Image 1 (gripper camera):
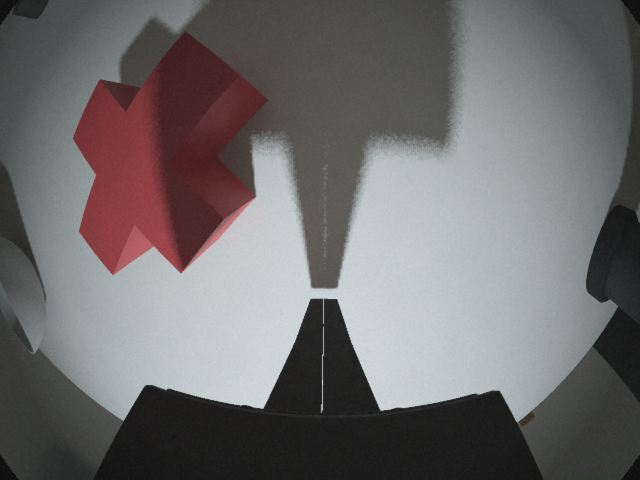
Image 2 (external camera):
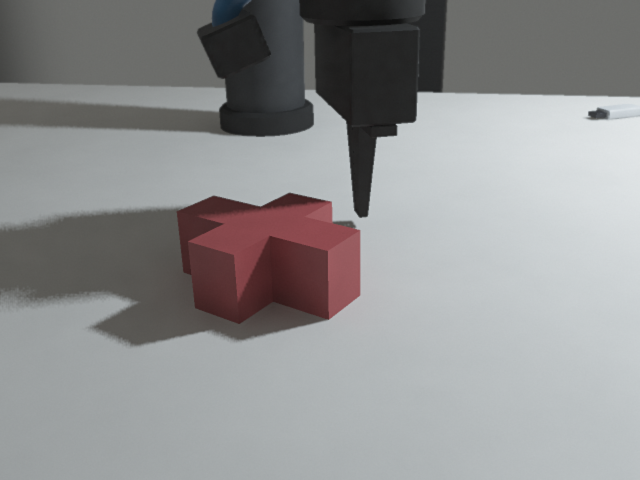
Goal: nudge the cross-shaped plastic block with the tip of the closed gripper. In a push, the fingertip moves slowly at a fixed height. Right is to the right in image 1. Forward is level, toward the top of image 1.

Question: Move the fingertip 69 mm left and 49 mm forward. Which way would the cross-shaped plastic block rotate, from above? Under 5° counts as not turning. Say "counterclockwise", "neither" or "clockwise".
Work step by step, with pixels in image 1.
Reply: The push goes from (323, 302) to (172, 202).
In image 1, it goes mostly left.
The center of mass is at (156, 163). Projected to the push's height, it's at (172, 161).
The push's line passes below the center of mass.
Pushing left, below the center of mass, turns it clockwise.
Answer: clockwise

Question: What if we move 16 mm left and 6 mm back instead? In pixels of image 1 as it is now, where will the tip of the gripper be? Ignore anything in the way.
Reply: (291, 311)
